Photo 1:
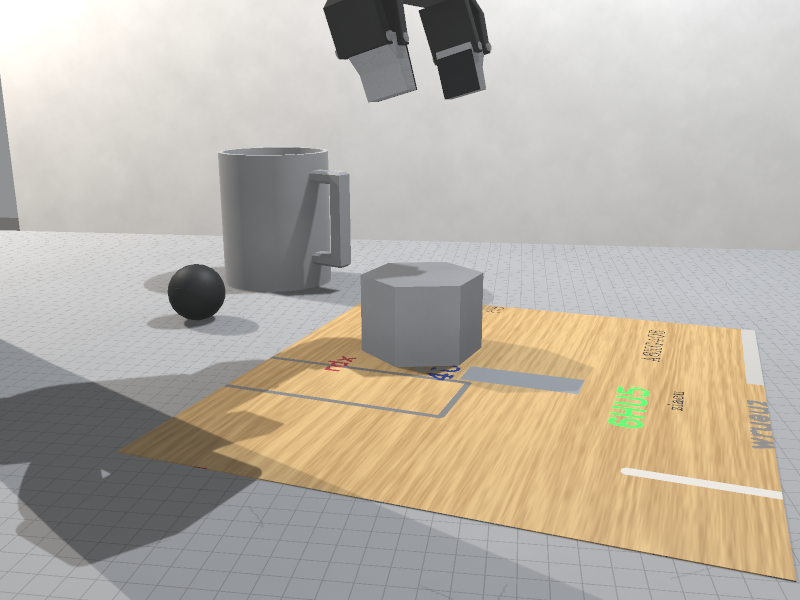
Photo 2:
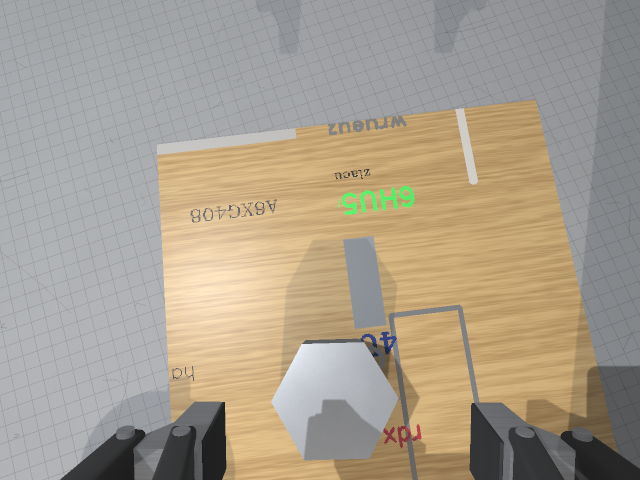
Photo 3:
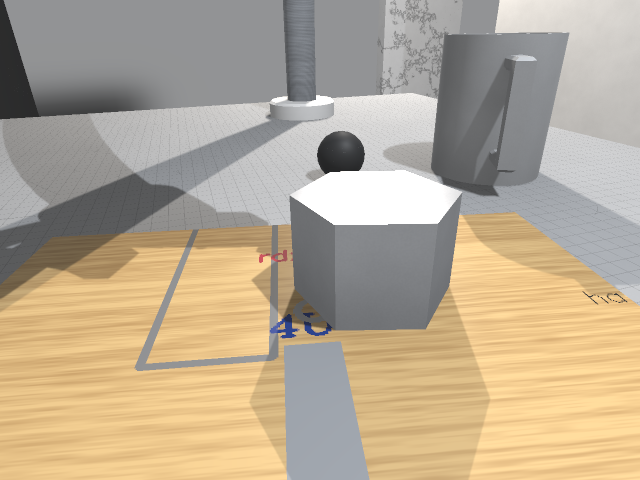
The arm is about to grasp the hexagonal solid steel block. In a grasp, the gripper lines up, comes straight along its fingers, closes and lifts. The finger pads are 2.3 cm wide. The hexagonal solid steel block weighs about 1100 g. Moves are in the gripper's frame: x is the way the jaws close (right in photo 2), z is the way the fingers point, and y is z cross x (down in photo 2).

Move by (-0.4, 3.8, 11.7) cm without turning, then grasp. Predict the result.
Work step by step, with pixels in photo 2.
Open fingertips: (266, 391) and (396, 391)
Their height above the table: 2.0 cm
Way in: clear.
The fingers overlap it by 2.9 cm from their tips.
Width at the pads: 6.9 cm
Once gripped, the pads press on it head-on.
Weight: about 1100 g
Center of mass: (334, 392)
The pads can hold that.
Answer: It's held firmly, and lifts cleanly.
